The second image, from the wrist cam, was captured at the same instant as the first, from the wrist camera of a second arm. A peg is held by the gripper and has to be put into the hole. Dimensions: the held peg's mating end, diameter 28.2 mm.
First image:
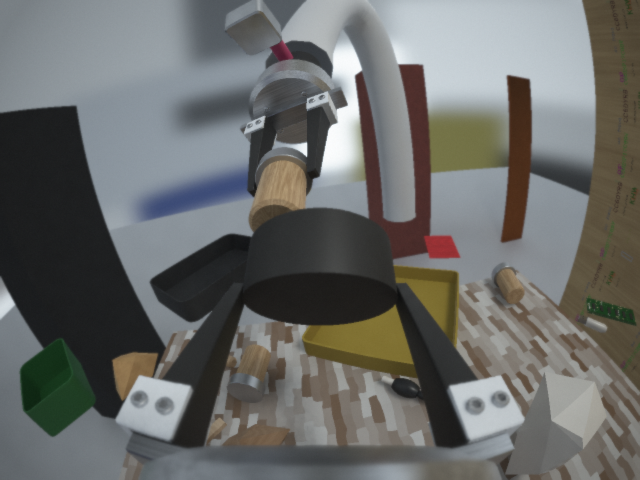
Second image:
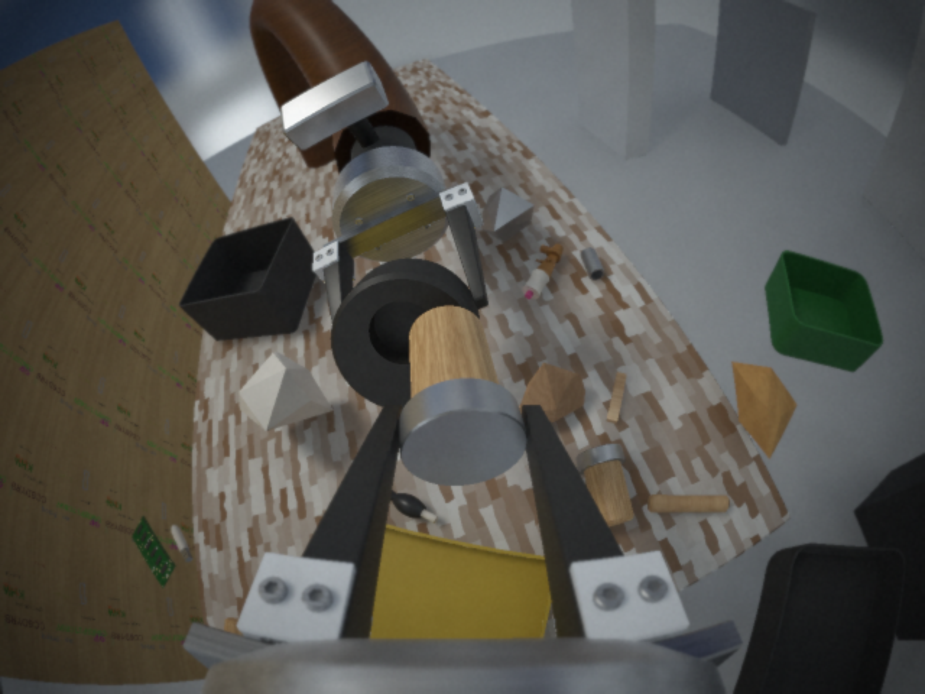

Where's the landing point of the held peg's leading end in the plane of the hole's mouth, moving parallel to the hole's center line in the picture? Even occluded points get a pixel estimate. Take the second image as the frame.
(447, 323)
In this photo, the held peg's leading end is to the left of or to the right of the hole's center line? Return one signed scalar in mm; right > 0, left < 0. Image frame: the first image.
-18.4
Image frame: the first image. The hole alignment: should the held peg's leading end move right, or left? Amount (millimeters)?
18.4 mm right
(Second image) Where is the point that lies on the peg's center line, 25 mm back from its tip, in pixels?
(453, 379)
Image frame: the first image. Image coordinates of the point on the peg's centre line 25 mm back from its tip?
(280, 197)
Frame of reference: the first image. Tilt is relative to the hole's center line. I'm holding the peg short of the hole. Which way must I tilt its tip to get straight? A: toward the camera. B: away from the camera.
B
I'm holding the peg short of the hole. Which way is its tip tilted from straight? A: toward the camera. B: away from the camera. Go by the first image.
A
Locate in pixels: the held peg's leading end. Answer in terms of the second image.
(446, 334)
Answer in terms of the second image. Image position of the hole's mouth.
(402, 333)
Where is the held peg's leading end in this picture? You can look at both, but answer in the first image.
(276, 225)
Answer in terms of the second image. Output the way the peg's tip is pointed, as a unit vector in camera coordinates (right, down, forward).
[-0.12, -0.62, 0.77]
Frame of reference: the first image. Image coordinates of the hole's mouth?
(314, 241)
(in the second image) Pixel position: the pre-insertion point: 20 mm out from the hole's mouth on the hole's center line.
(395, 355)
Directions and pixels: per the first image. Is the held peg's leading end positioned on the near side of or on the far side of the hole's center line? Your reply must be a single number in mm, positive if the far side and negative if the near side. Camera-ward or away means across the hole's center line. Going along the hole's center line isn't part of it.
5.1
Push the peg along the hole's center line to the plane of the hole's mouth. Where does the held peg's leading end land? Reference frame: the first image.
(273, 244)
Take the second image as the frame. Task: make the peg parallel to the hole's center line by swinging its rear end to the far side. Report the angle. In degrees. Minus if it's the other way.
-12
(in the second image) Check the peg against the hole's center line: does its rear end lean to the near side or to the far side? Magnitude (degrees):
12 degrees to the far side
